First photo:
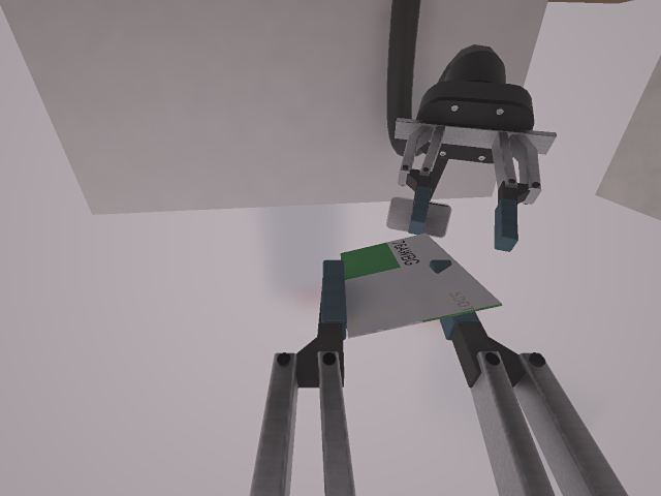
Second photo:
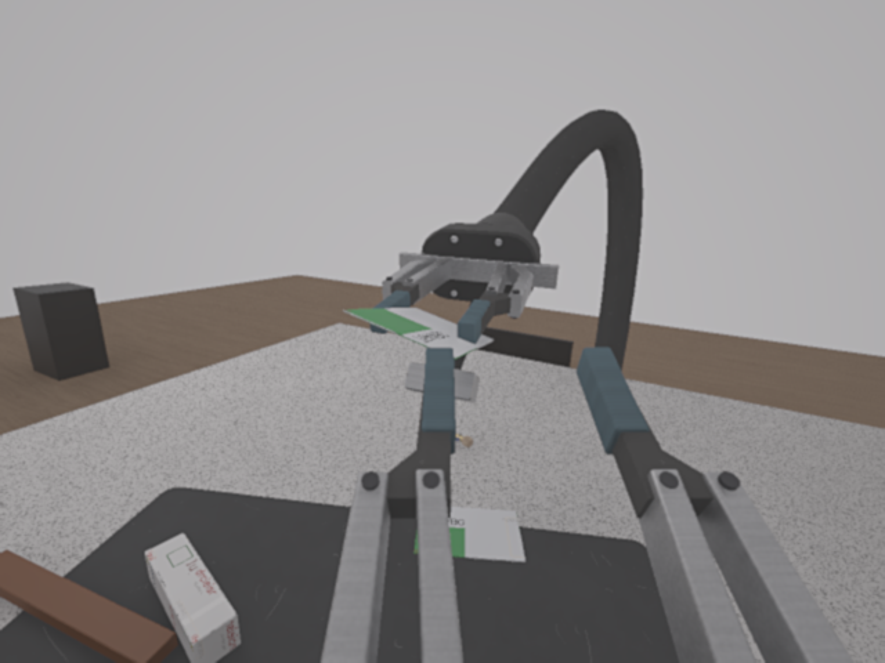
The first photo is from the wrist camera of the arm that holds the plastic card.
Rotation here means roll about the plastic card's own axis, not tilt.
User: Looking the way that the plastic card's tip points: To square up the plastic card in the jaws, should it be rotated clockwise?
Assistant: Yes

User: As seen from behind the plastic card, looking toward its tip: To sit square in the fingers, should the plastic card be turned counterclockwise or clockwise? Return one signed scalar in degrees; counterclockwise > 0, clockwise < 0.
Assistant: -14

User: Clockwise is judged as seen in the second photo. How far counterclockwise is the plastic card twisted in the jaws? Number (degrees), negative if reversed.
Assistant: -14

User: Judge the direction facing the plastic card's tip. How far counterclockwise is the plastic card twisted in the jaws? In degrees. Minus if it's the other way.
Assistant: -14
